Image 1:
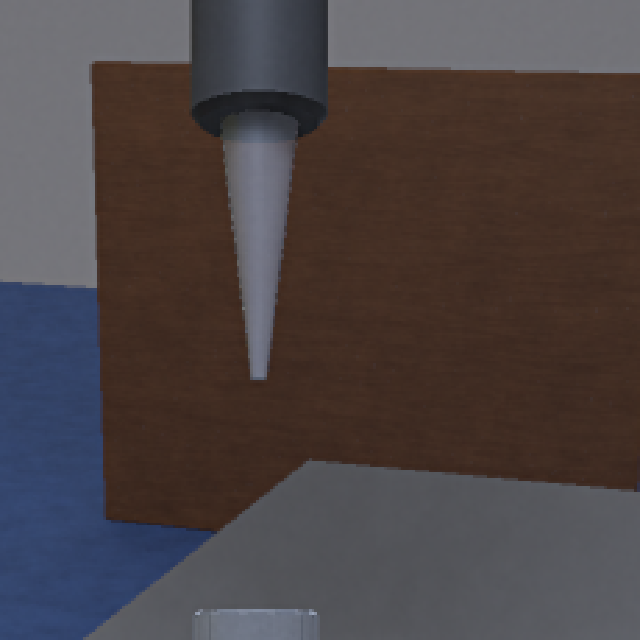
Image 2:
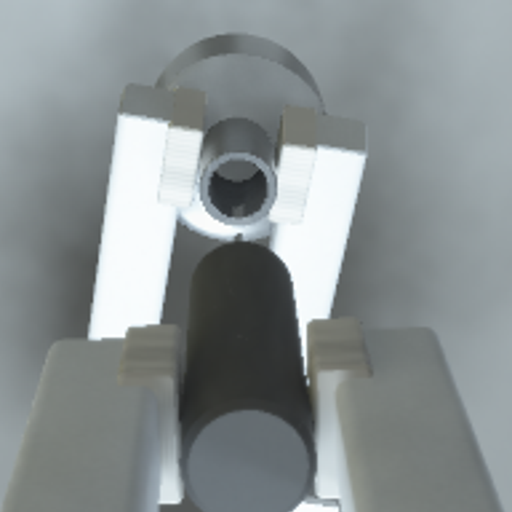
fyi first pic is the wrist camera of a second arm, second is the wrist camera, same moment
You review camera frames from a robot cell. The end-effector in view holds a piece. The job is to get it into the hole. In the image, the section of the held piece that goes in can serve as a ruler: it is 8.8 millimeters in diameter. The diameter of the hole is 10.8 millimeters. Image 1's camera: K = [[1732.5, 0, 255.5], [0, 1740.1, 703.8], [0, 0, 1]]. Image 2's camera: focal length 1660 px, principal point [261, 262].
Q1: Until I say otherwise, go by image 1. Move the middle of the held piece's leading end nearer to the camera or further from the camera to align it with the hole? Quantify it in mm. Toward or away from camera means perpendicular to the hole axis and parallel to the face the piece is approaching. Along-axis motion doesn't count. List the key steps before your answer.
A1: Image 1: tip at [258, 378], hole at [255, 612]
Image 2: tip at [239, 238], hole at [238, 188]
Let g be the gap along the axis, d the offset away from image 1's camera, and s the offset to the right in image 1
s ≈ 0.3 mm
In image 1 it looks 25.9 mm out along the axis: 1.0 g - 0.05 d = 25.9
In image 2 it looks 8.0 mm out along the axis: 0.24 g - 0.95 d + 0.19 s = 8.0
Solving: g = 25.8 mm, d = -1.8 mm
Final answer: 1.8 mm further
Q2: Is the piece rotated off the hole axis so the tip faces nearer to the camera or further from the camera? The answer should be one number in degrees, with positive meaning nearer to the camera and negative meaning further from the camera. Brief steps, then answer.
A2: Tip at [258, 378]
30 mm back along its center line: [259, 108]
If it were straight, that would be at [258, 107]
The difference has a component of 0.2 px further from the camera
At about 3.03 px/mm, that's 0.2 / 3.03 = 0.1 mm
Its rear end leans asin(0.1 / 30) = 0° that way
Final answer: 0
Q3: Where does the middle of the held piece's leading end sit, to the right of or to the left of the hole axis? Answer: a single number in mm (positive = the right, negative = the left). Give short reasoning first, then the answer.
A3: Tip at [258, 378], hole at [255, 612]
Gap along the axis ≈ 25.9 mm
Pushed straight in, it lands at [258, 611]
Its miss has a component of 3.0 px to the right
Scale that way ≈ 8.91 px/mm
Offset = 3.0 / 8.91 = 0.3 mm
Final answer: 0.3
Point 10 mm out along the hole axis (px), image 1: [255, 522]
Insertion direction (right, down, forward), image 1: [0.00, 1.00, 0.01]
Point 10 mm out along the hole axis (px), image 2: [238, 202]
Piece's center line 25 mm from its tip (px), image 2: [241, 283]
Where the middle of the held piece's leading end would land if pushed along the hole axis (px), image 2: [238, 198]
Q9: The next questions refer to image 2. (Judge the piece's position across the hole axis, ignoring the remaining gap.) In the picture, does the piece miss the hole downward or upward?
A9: It misses downward in the picture.
